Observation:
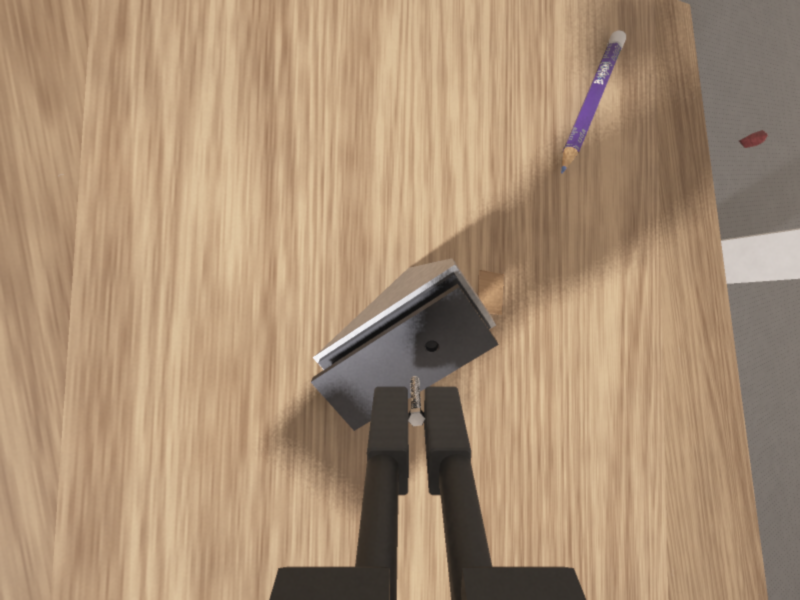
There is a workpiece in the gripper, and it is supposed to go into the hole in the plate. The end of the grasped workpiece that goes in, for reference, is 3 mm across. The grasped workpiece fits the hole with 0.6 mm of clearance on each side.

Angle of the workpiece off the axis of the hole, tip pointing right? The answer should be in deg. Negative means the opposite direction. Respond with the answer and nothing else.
0

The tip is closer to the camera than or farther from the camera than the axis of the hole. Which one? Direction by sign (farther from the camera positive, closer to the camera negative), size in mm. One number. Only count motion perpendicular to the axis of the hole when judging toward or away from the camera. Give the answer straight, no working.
+5.7

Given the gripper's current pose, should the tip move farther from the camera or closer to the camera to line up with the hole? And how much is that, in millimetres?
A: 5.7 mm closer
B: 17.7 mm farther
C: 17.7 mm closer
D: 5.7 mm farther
A

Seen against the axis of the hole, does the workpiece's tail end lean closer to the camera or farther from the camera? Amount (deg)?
1° closer
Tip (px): (414, 379)
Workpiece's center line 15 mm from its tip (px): (415, 404)
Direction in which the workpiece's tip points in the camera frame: [0.00, -0.33, 0.94]
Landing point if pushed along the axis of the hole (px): (414, 363)
